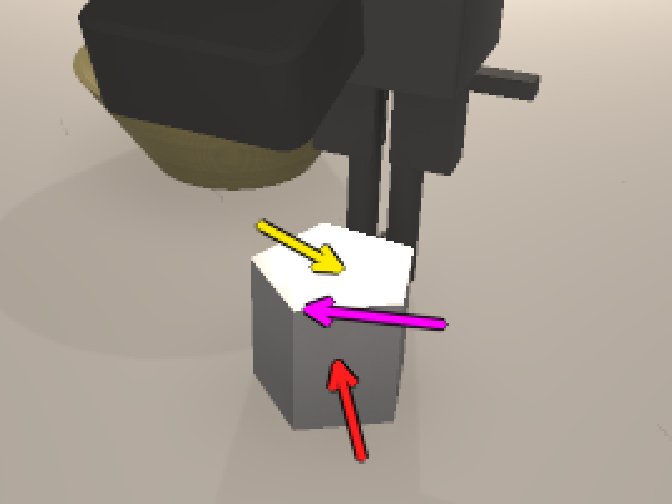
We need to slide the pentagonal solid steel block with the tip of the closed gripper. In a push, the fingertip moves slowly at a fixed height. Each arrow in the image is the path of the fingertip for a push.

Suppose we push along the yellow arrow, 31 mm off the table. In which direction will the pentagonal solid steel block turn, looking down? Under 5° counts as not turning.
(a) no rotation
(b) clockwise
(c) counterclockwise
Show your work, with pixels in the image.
The push goes from [261, 225] to [337, 267].
In the image, it goes mostly right.
The center of mass is at [335, 327]. Projected to the push's height, it's at [335, 301].
The push's line passes above the center of mass.
Pushing right, above the center of mass, turns it clockwise.
Answer: b
